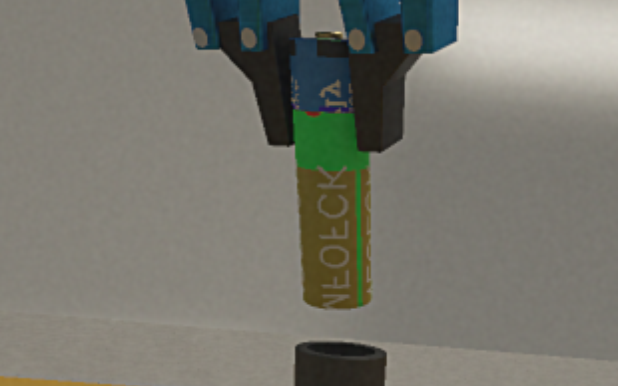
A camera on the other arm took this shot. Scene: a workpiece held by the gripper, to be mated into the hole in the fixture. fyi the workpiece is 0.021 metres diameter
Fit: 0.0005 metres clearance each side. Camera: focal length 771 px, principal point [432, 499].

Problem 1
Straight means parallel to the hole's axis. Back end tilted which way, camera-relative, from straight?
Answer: Toward the camera.
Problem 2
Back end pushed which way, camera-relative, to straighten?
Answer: Away from the camera.
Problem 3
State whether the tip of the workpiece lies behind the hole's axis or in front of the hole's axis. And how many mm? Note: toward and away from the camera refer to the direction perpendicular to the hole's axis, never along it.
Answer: Unclear from this view: probably between 5 mm in front and 10 mm behind. A closer look or another angle would help.
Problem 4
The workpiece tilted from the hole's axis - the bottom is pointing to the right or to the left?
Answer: Right
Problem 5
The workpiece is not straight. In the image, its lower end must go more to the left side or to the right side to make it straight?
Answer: left
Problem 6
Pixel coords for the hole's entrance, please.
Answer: [341, 349]
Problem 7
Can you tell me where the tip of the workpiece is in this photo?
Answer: [337, 300]
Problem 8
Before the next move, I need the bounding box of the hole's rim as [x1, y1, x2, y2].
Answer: [306, 342, 375, 356]
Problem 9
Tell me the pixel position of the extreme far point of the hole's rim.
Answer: [341, 343]
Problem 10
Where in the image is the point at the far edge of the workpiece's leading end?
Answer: [337, 290]
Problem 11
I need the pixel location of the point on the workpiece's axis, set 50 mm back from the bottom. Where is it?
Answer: [331, 121]
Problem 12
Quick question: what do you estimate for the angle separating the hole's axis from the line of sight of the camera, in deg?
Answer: 80 degrees
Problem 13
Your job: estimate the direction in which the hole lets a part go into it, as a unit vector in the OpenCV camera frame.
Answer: [-0.09, 0.93, 0.35]
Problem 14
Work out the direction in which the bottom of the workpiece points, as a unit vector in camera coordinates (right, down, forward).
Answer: [-0.03, 0.85, 0.52]
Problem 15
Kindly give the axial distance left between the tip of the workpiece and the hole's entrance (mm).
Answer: 15 mm
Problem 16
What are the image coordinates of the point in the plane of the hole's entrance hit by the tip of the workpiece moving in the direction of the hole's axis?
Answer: [335, 349]
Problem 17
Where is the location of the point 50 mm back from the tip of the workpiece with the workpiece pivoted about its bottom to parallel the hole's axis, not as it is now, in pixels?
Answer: [346, 122]
